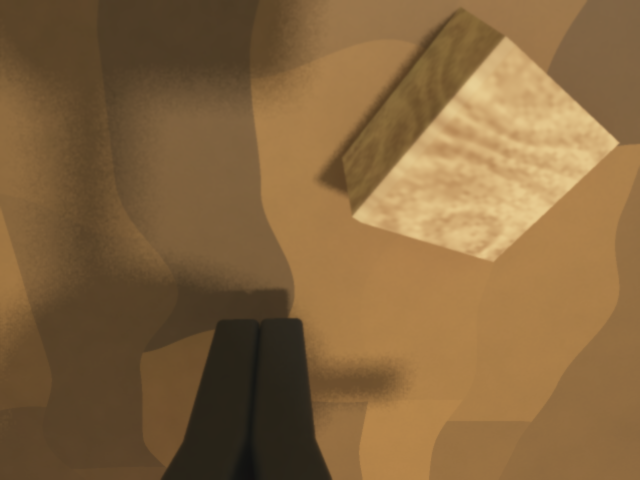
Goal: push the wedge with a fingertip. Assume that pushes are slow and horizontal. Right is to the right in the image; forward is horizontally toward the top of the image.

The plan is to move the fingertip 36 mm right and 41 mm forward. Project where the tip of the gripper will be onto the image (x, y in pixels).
[446, 189]

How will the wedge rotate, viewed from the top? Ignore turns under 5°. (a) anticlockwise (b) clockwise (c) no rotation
c
